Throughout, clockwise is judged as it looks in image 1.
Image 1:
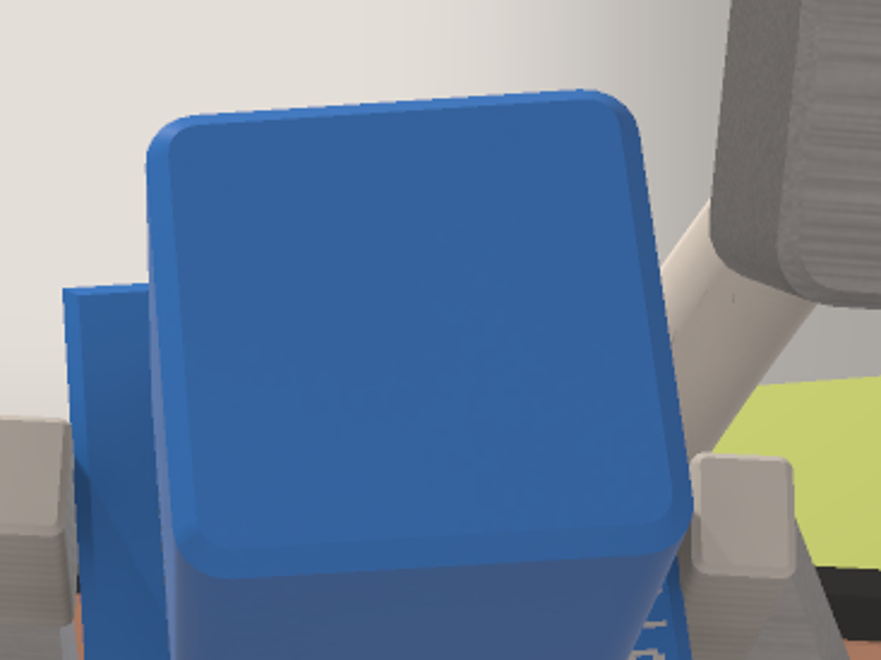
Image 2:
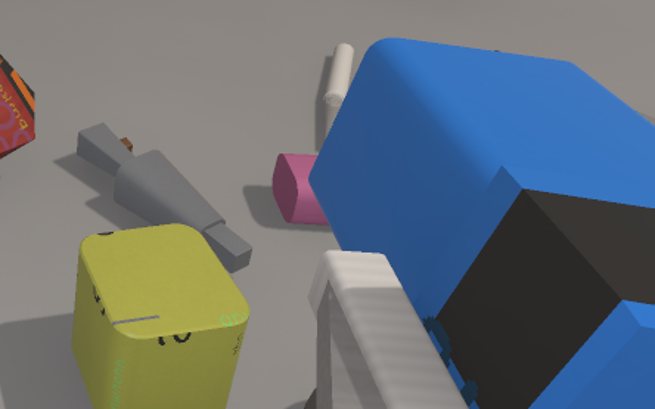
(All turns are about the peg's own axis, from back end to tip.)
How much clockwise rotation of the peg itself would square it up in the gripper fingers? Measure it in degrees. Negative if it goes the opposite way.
7
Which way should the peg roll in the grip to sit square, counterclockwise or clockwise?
clockwise
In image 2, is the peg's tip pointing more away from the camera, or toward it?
away
